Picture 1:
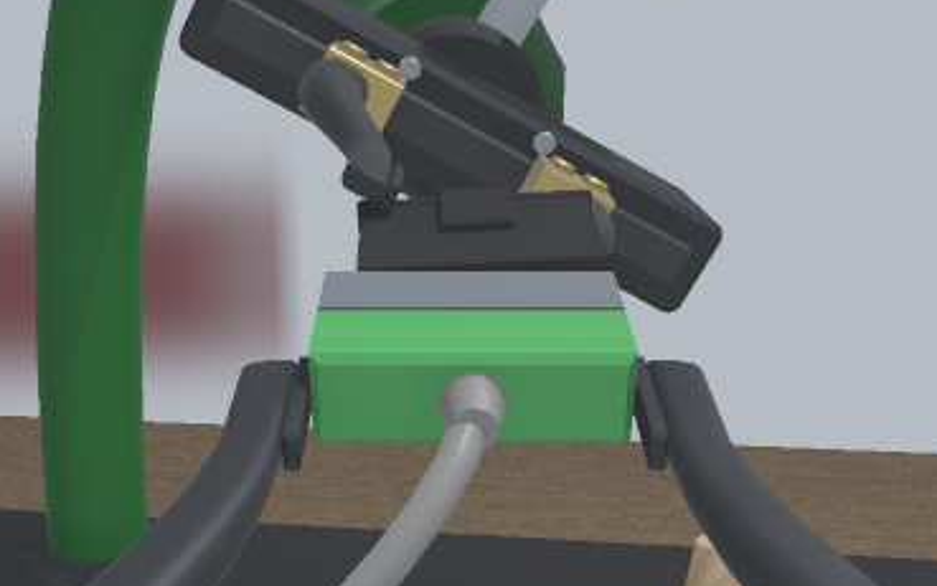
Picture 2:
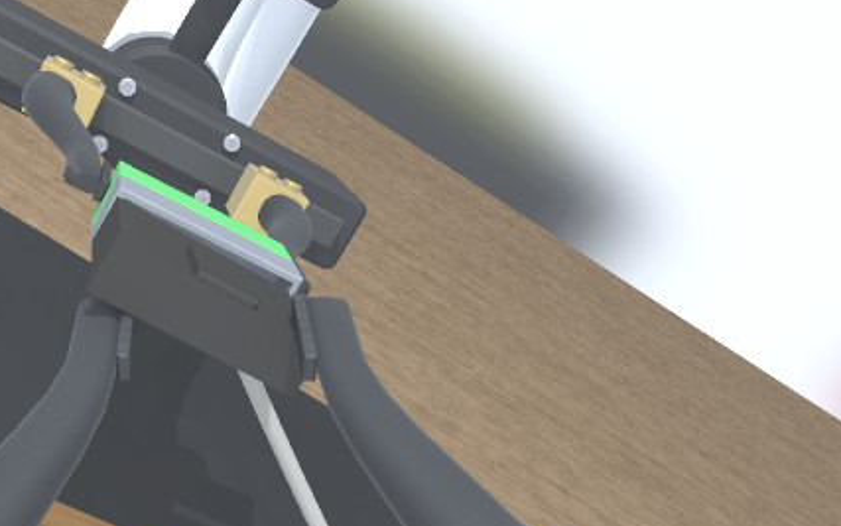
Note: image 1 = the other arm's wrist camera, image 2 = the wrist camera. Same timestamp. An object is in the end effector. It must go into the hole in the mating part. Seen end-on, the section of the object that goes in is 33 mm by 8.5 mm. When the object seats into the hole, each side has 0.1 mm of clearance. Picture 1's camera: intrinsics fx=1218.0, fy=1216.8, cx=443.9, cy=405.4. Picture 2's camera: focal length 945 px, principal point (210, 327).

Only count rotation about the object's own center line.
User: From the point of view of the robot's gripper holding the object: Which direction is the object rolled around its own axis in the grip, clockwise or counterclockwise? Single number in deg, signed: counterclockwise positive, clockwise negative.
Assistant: -31
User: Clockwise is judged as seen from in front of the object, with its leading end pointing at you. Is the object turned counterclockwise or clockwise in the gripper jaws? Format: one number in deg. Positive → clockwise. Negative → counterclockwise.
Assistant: -31
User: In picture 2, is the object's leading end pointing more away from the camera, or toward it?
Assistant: away
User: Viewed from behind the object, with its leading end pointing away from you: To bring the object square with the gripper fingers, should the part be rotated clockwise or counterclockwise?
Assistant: counterclockwise
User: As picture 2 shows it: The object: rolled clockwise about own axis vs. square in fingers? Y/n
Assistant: yes
